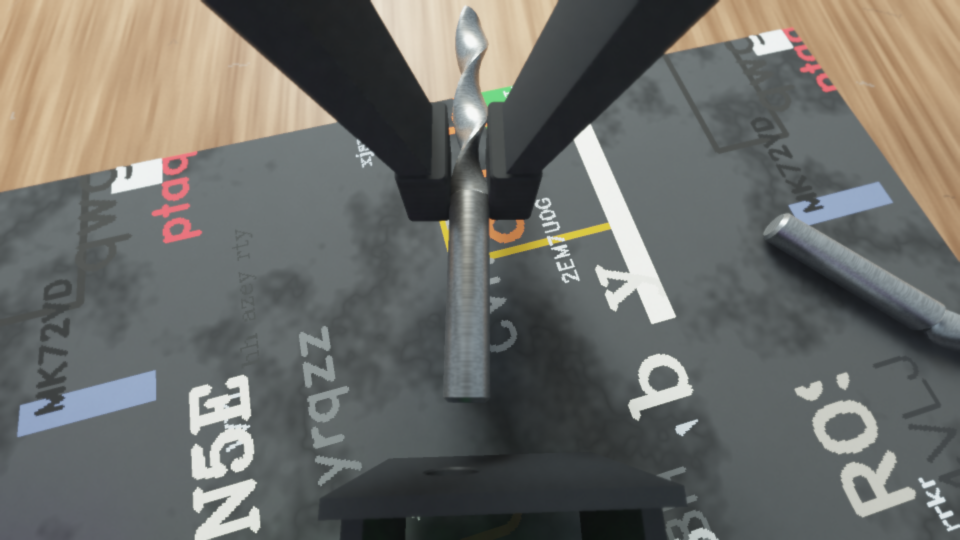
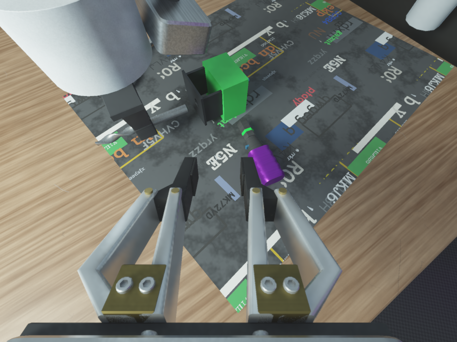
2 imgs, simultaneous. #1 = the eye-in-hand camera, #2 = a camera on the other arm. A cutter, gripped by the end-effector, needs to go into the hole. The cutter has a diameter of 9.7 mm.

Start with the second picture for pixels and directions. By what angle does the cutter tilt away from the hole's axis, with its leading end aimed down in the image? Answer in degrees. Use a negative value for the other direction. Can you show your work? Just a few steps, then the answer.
Leading end at (187, 107)
50 mm back along its center line: (146, 124)
If it were straight, that would be at (146, 125)
The difference has a component of 1.1 px up in the image
At about 0.94 px/mm, that's 1.1 / 0.94 = 1.2 mm
Its back end leans asin(1.2 / 50) = 1° that way, so its leading end points down in the image
=> 1
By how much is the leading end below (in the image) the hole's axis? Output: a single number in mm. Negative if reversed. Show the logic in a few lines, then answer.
Leading end at (187, 107), hole at (196, 102)
Gap along the axis ≈ 11.9 mm
Pushed straight in, it lands at (196, 104)
Its miss has a component of 0.9 px down in the image
Scale that way ≈ 0.9 px/mm
Offset = 0.9 / 0.9 = 1.0 mm
=> 1.0
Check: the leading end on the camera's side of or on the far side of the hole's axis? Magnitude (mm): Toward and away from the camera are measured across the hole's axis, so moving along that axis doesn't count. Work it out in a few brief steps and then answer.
The second picture: leading end at (187, 107), hole at (196, 102)
The first picture: leading end at (466, 402), hole at (452, 471)
Let g be the gap along the axis, d the offset away from the second picture's camera, and s the offset downward in the second picture
s ≈ 1.0 mm
In the second picture it looks 12.7 mm out along the axis: 0.98 g + 0.2 d = 12.7
In the first picture it looks 2.9 mm across the axis (right is positive): 0.7 d - 0.71 s = 2.9
Solving: g = 11.9 mm, d = 5.2 mm
=> Far side, 5.2 mm
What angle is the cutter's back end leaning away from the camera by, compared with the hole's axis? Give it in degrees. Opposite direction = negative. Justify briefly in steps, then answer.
If it were straight, the cutter would be seen about 81° from end-on
It's seen about 82° from end-on
Its back end leans 82 - 81 = 1° away from the camera, so its leading end points towards the camera
=> 1
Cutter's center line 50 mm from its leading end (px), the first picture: (469, 188)
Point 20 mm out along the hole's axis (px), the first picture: (452, 360)
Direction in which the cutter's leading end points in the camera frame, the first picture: [0.00, 0.95, -0.33]
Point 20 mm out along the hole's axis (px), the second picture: (180, 109)
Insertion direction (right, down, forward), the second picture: [0.87, -0.45, 0.20]
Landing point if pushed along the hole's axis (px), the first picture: (467, 467)
